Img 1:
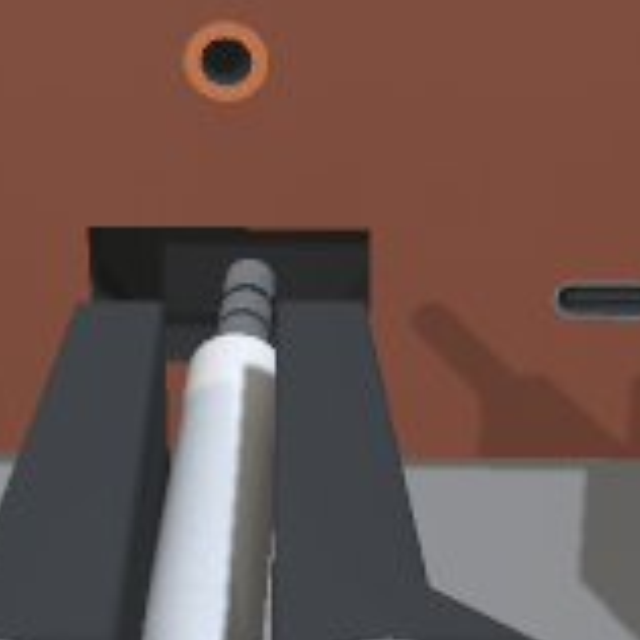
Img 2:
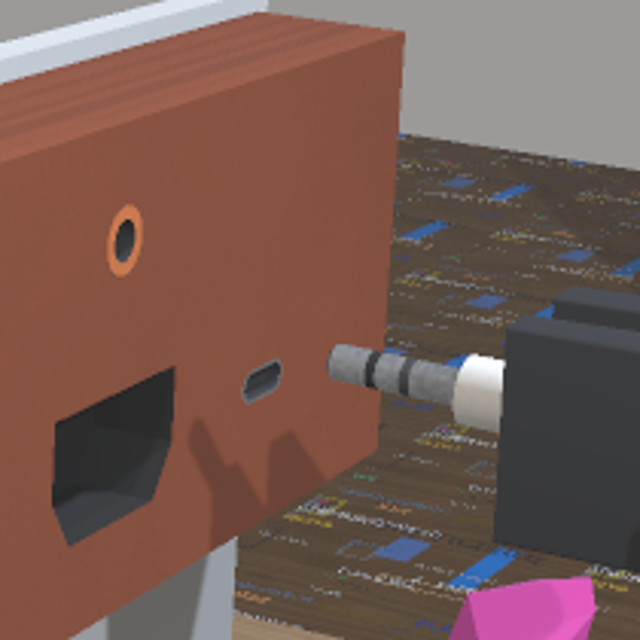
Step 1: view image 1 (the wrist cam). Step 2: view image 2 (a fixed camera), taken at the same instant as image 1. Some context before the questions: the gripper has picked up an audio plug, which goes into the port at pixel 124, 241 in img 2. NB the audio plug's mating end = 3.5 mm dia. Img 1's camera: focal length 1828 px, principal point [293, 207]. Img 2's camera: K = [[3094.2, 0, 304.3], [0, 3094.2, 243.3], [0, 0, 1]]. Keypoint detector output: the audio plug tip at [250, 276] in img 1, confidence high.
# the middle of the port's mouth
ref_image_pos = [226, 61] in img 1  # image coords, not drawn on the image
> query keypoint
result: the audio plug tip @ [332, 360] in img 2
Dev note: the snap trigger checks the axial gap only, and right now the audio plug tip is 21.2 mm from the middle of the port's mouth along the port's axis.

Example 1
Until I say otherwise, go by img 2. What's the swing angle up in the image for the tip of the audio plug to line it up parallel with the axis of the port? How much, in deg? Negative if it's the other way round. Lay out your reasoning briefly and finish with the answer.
Tip at [332, 360]
10 mm back along its center line: [428, 381]
If it were straight, that would be at [429, 378]
The difference has a component of 2.6 px down in the image
At about 10.75 px/mm, that's 2.6 / 10.75 = 0.2 mm
Its rear end leans asin(0.2 / 10) = 1° that way, so its tip points up in the image
=> -1

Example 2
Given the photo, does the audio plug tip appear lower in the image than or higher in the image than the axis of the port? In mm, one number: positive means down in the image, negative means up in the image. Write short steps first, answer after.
Tip at [332, 360], port at [124, 241]
Gap along the axis ≈ 21.2 mm
Pushed straight in, it lands at [134, 323]
Its miss has a component of 79.9 px down in the image
Scale that way ≈ 10.38 px/mm
Offset = 79.9 / 10.38 = 7.7 mm
=> 7.7

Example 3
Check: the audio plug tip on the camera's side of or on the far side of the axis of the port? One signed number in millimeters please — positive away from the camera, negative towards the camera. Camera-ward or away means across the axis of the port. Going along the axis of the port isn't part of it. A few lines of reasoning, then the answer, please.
Img 2: tip at [332, 360], port at [124, 241]
Img 1: tip at [250, 276], port at [226, 61]
Let g be the gap along the axis, d the offset away from img 2's camera, and s the offset downward in img 2
s ≈ 7.7 mm
In img 2 it looks 21.2 mm out along the axis: 0.89 g + 0.45 d - 0.01 s = 21.2
In img 1 it looks 4.1 mm across the axis (right is positive): 0.99 d - 0.13 s = 4.1
Solving: g = 21.3 mm, d = 5.2 mm
=> 5.2
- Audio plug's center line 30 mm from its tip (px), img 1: [217, 519]
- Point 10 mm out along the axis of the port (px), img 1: [219, 107]
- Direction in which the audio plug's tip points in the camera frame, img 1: [0.04, -0.44, 0.90]
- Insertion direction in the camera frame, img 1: [0.02, -0.43, 0.90]
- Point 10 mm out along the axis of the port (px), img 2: [217, 257]
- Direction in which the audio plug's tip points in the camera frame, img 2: [-0.89, -0.18, 0.42]
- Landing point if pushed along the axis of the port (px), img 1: [260, 160]

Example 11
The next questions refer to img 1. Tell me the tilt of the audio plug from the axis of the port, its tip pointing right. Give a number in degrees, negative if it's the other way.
1
